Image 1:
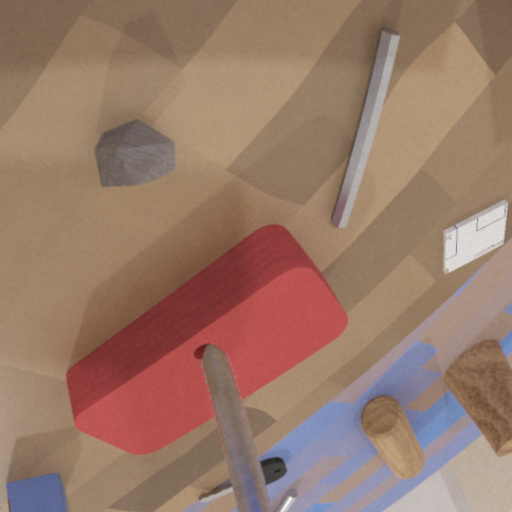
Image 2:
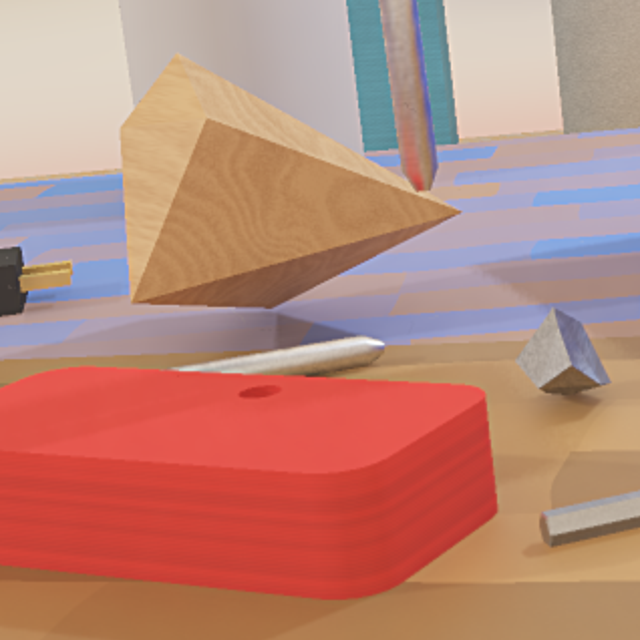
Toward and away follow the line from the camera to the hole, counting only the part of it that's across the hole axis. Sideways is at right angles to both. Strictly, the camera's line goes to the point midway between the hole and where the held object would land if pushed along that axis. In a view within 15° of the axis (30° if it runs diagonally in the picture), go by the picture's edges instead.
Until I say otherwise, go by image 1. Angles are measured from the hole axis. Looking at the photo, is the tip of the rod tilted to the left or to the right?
To the right.
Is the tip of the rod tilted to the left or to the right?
The tip is tilted to the right.
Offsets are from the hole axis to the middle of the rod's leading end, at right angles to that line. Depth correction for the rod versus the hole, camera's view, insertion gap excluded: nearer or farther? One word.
farther
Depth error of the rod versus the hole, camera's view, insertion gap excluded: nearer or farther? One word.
nearer
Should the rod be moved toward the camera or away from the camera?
away from the camera
